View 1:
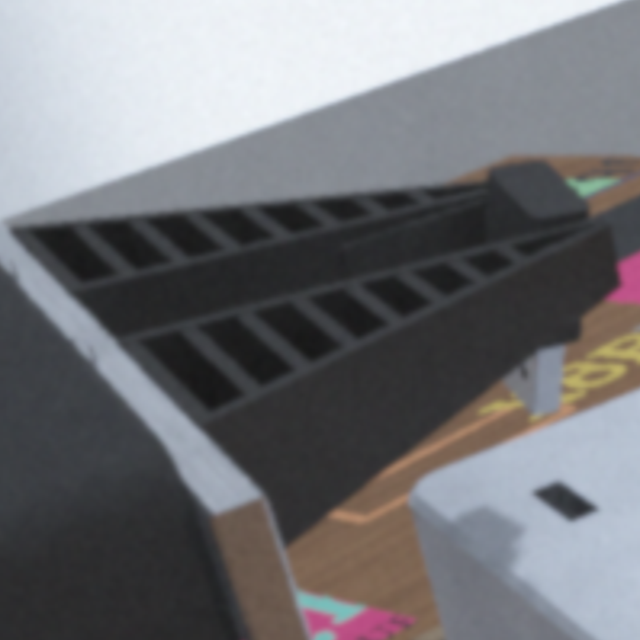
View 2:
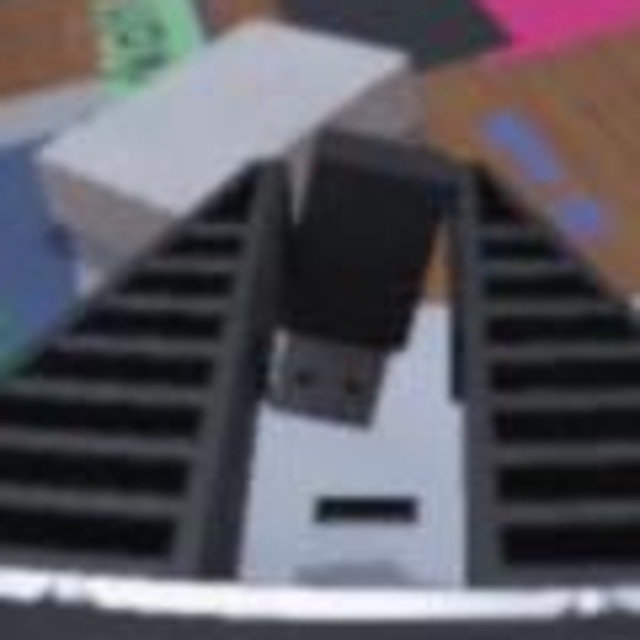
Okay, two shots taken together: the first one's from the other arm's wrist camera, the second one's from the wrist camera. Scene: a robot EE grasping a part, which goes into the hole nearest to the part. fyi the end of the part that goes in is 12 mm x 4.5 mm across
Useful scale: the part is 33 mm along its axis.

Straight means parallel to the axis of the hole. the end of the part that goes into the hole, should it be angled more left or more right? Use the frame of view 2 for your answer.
right

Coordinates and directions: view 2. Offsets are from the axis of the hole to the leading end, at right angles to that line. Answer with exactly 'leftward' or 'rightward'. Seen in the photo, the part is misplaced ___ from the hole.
leftward

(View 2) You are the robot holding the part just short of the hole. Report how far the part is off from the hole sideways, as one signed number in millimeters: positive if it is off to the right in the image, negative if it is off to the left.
-4.8 mm

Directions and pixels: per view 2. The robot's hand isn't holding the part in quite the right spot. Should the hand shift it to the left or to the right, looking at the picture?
It should shift it to the right.

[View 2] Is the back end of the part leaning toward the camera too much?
No
